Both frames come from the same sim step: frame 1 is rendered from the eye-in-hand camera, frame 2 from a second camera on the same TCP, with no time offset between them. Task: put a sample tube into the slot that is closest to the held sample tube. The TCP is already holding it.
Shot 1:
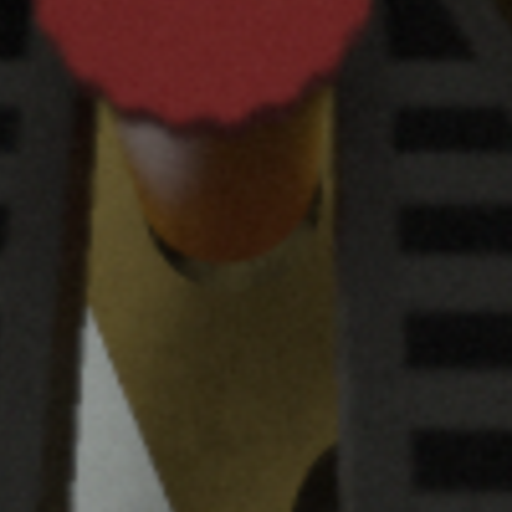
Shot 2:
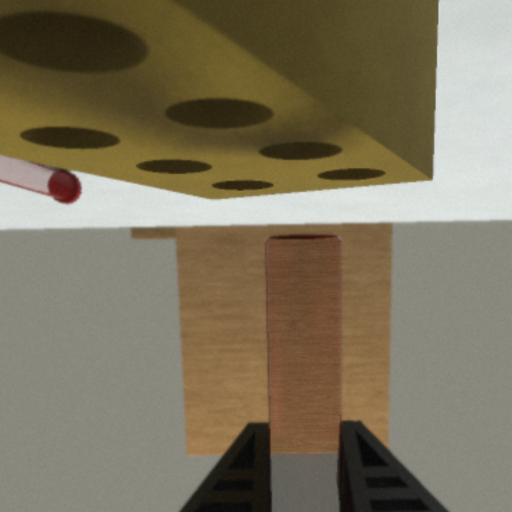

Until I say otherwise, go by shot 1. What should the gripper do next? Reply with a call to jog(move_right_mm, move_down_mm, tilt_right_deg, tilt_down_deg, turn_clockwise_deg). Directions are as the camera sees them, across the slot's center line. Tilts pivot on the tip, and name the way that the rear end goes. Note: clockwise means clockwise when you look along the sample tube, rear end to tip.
jog(0.4, 0.0, 0, 0, 0)
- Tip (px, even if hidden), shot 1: (225, 164)
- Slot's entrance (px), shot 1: (232, 192)
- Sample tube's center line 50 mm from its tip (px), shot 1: (212, 36)
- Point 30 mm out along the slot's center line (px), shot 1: (226, 134)
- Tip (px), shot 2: (303, 236)
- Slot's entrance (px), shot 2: (300, 151)
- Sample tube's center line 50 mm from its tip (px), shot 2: (305, 476)
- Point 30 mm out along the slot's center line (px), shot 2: (302, 308)
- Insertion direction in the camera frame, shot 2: [-0.02, -0.98, -0.20]
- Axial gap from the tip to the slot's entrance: 16 mm
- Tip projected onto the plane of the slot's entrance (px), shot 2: (302, 151)
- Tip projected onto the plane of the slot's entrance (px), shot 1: (228, 193)

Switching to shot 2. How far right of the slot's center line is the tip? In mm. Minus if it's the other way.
0
